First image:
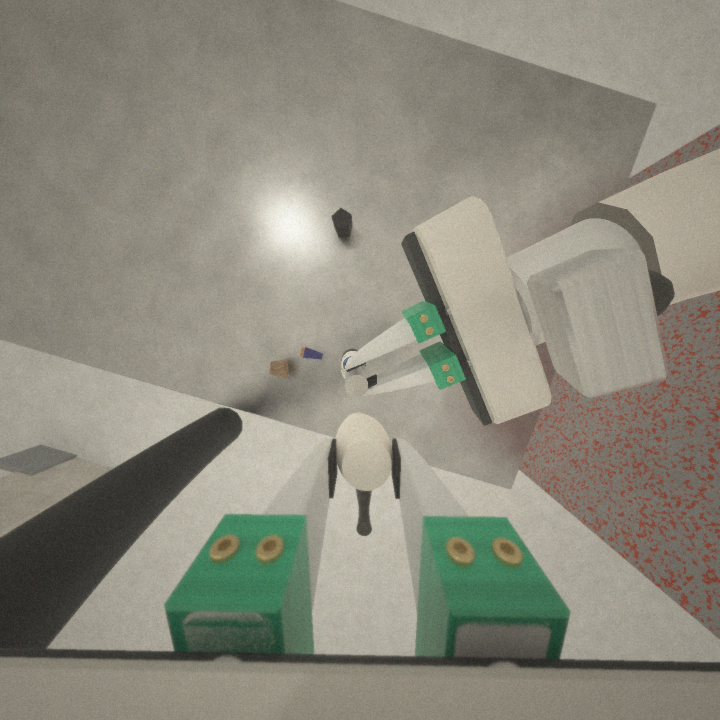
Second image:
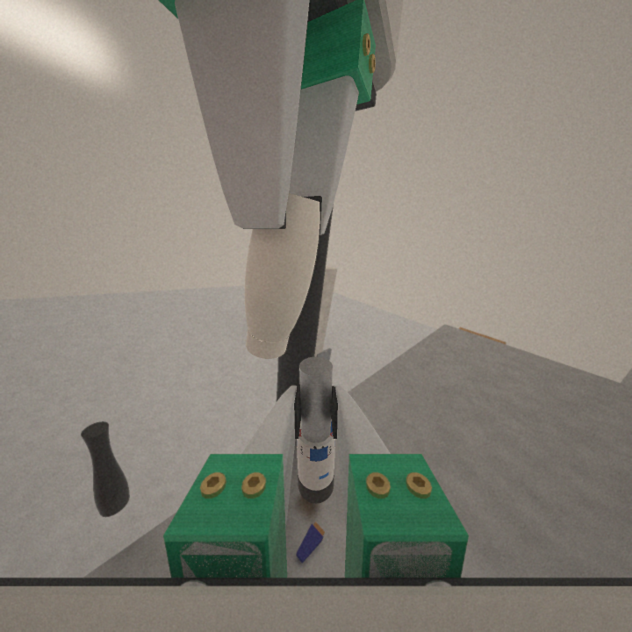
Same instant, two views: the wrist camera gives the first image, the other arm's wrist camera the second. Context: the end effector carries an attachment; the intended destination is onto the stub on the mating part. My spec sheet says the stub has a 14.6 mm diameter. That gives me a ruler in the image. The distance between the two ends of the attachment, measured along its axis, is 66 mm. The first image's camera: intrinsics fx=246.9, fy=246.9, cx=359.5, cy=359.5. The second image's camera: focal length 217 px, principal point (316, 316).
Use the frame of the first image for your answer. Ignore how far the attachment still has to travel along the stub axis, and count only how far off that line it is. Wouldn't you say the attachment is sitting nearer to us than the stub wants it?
No

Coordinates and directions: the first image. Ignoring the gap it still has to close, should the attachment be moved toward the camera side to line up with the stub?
Yes

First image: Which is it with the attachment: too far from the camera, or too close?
Too far from the camera, 26.4 mm.

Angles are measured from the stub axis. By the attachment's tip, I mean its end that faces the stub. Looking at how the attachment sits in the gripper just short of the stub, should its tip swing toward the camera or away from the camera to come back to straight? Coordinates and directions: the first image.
Its tip should swing 16° toward the camera.

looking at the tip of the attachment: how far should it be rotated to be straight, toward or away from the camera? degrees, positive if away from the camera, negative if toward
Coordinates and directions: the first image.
-16°
